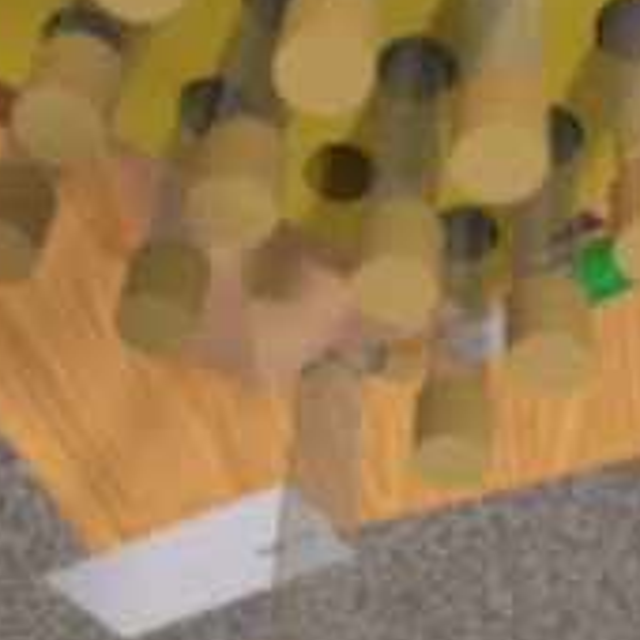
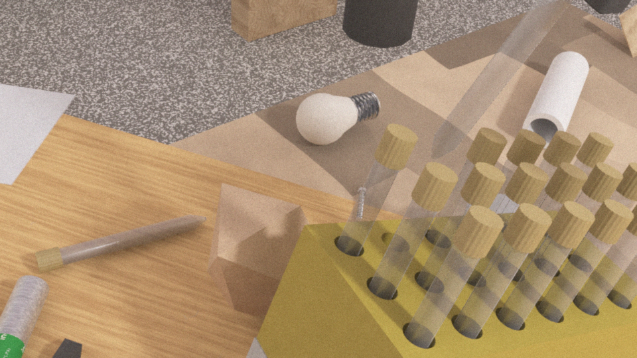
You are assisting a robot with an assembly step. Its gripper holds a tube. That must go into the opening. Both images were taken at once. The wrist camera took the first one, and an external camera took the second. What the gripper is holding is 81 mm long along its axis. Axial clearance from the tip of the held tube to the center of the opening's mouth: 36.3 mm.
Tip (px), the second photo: (432, 157)
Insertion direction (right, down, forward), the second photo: [-0.34, 0.81, 0.48]
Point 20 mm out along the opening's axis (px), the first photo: (327, 262)

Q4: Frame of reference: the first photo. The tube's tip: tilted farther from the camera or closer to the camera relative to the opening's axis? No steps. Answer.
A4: Farther

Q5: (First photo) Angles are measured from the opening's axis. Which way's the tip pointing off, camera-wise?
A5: Away from the camera.
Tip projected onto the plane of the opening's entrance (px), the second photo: (390, 242)
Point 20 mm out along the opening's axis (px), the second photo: (418, 196)
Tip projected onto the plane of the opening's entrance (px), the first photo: (356, 181)

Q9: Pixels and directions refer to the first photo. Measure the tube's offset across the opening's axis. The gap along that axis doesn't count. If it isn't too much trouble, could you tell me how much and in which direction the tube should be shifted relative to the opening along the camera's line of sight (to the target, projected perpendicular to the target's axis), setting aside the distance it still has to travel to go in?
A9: 1.0 mm toward the camera
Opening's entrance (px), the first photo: (340, 173)
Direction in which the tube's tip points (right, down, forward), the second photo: [-0.46, 0.69, 0.56]

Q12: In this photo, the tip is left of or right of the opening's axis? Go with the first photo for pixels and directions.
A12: Right

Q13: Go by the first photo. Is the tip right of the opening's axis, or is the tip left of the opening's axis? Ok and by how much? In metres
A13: Right, 0.0024 m
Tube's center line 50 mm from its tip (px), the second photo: (527, 35)
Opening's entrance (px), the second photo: (395, 242)

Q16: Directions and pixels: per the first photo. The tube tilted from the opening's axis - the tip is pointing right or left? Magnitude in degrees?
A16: Left, 1°
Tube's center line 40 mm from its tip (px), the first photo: (313, 568)
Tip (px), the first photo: (332, 354)

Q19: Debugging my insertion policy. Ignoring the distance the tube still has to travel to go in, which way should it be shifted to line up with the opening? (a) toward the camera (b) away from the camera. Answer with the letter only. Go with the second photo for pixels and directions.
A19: b

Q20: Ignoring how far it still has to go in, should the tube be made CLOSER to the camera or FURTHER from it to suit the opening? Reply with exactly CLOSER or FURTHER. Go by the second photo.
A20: FURTHER
